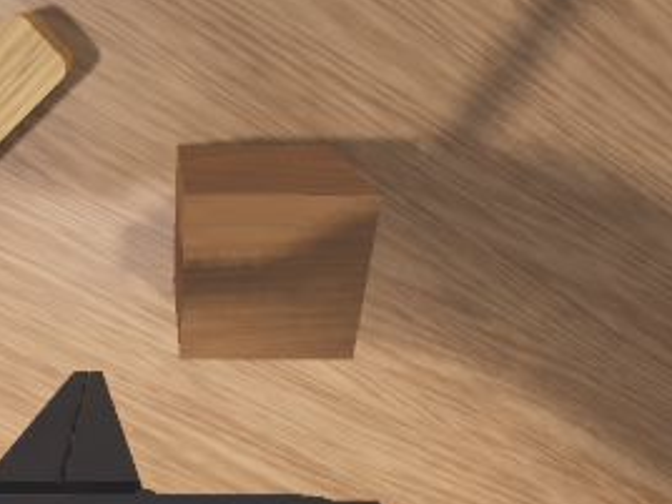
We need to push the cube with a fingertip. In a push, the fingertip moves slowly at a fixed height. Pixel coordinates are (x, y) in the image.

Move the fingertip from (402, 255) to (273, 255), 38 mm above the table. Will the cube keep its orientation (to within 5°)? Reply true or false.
true
